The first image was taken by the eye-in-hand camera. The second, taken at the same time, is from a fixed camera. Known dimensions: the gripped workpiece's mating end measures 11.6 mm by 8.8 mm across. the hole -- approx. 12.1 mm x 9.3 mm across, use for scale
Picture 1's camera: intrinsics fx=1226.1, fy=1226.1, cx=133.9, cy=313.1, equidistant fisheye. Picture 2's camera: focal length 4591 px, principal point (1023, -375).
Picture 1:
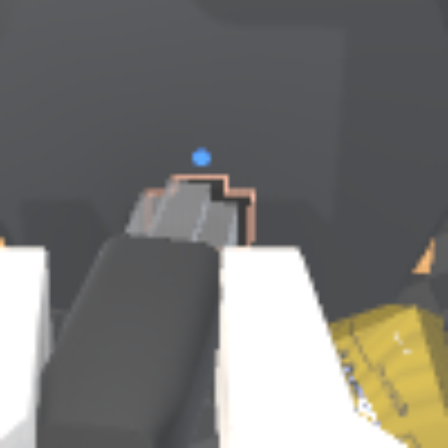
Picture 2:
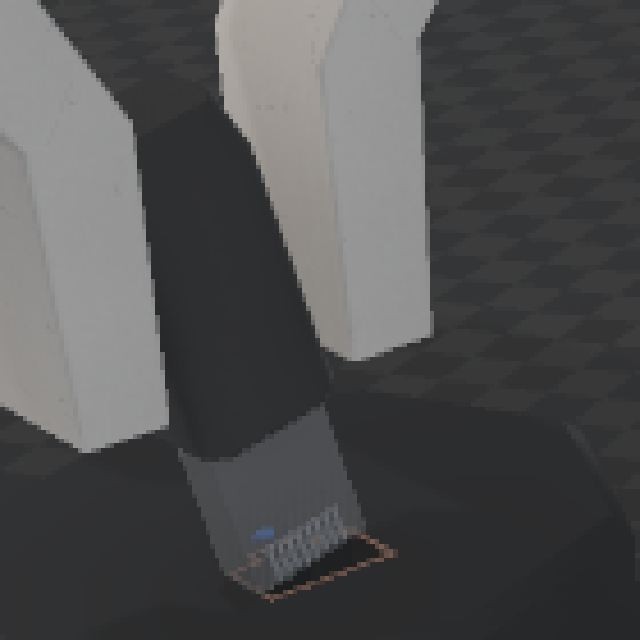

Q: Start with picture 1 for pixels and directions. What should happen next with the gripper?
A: Tilt the gripped workpiece's tail end 13° right, pivoting on its leading end. Move the gripped workpiece 1 mm right and 1 mm away from the camera. Then slide it straight in.
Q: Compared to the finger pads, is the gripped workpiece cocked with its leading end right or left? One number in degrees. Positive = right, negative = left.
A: +13
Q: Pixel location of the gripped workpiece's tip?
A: (189, 222)
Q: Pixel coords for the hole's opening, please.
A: (199, 220)
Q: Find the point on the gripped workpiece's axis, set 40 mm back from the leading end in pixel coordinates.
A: (111, 427)
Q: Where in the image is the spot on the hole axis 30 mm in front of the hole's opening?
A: (212, 366)
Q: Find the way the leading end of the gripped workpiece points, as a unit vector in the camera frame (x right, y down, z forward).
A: [0.22, -0.54, 0.81]
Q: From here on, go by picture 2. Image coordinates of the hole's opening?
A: (311, 563)
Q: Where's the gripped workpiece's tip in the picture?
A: (295, 552)
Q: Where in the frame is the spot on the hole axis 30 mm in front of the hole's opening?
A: (274, 250)
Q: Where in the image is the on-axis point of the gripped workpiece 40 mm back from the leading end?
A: (158, 168)
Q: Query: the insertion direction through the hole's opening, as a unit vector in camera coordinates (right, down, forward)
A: [0.07, 0.97, 0.23]
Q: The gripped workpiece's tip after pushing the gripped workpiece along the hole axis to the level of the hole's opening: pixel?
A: (297, 566)
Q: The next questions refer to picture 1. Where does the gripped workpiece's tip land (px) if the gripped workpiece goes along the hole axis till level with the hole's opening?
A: (189, 216)
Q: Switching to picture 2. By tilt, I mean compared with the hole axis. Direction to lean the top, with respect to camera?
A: Away from the camera.
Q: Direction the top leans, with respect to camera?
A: Toward the camera.
